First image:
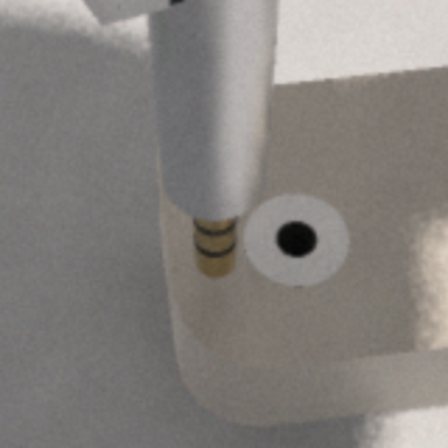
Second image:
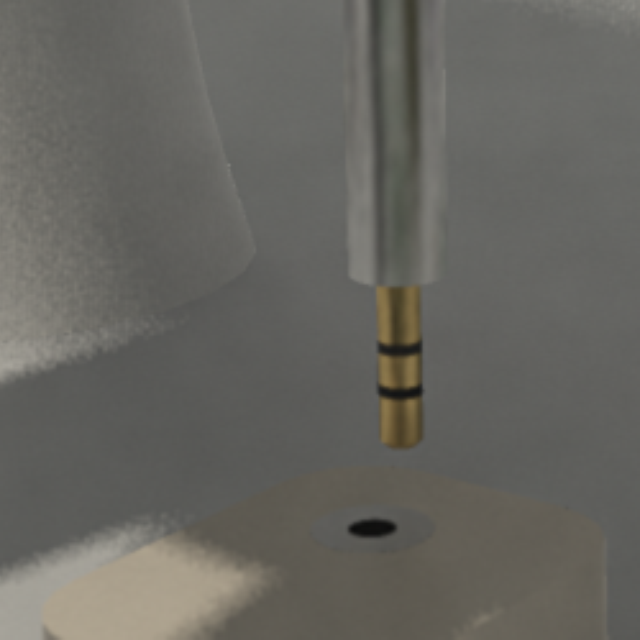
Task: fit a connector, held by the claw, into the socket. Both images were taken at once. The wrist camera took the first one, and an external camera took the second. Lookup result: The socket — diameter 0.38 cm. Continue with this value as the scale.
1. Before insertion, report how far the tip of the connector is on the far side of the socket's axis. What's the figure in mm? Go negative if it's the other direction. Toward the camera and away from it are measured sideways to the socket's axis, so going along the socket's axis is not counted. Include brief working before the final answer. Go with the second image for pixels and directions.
The second image: tip at (401, 444), socket at (372, 528)
The first image: tip at (215, 262), socket at (296, 239)
Let g be the gap along the axis, d the offset away from the second image's camera, and s the offset to the right in the second image
s ≈ 2.5 mm
In the second image it looks 6.4 mm out along the axis: 0.93 g + 0.38 d = 6.4
In the first image it looks -3.1 mm out along the axis: 0.49 g - 0.74 d + 0.46 s = -3.1
Solving: g = 3.6 mm, d = 8.1 mm
Final answer: 8.1
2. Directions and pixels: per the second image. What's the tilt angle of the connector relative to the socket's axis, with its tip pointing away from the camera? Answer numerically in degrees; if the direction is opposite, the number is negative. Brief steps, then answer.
If it were straight, the connector would be seen about 70° from end-on
It's seen about 71° from end-on
Its top leans 71 - 70 = 1° away from the camera, so its tip points towards the camera
Final answer: -1
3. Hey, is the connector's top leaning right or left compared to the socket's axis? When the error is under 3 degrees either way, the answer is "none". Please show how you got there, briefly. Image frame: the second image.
Tip at (401, 444)
30 mm back along its center line: (394, 72)
If it were straight, that would be at (388, 73)
The difference has a component of 5.7 px right
At about 12.98 px/mm, that's 5.7 / 12.98 = 0.4 mm
Its top leans asin(0.4 / 30) = 1° that way, so its tip points left
Final answer: none
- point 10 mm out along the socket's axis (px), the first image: (306, 180)
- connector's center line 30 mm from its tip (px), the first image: (212, 33)
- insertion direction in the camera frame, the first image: [0.00, 0.43, 0.90]
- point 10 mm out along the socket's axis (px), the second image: (367, 403)
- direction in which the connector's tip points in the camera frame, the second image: [0.02, 0.99, 0.17]
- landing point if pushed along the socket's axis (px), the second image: (403, 487)
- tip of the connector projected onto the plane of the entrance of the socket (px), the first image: (214, 281)
